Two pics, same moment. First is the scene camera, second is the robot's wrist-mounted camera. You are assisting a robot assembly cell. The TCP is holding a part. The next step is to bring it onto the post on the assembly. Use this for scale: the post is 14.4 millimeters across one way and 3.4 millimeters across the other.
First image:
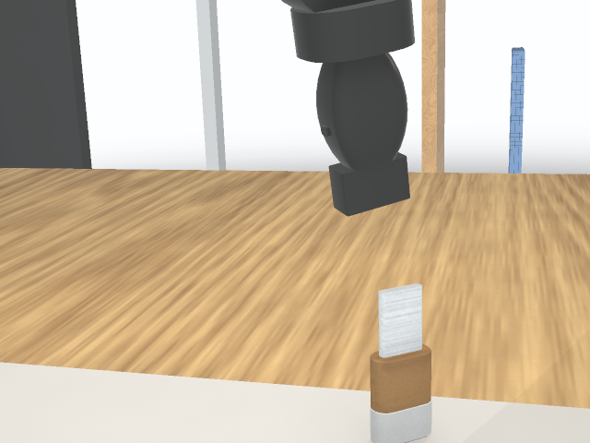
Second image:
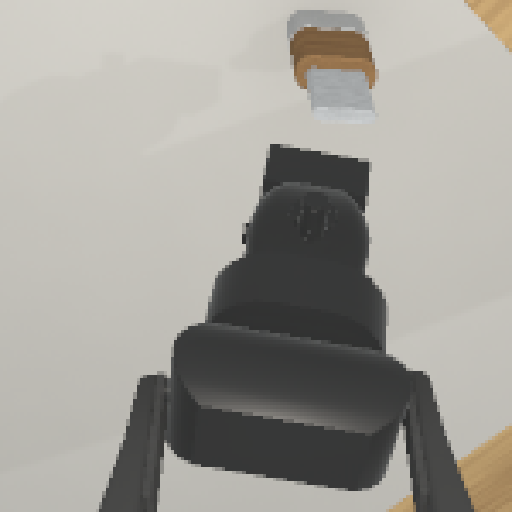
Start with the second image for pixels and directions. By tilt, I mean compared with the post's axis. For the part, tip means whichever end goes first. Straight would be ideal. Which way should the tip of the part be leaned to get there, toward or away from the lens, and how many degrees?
Away from the lens, 2°
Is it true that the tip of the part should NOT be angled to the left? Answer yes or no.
no
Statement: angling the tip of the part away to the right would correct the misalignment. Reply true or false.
false
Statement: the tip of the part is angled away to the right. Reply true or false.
true
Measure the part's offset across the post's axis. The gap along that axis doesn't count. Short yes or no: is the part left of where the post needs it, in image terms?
Yes
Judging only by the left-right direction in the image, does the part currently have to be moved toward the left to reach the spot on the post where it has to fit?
No
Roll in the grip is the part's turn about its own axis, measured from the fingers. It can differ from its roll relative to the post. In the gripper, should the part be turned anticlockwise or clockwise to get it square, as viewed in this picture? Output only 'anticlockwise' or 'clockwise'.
anticlockwise
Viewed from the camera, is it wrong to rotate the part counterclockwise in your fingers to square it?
No
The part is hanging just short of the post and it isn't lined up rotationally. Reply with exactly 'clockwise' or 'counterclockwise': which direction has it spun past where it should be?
clockwise
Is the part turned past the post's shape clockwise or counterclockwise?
clockwise
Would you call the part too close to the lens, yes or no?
Yes
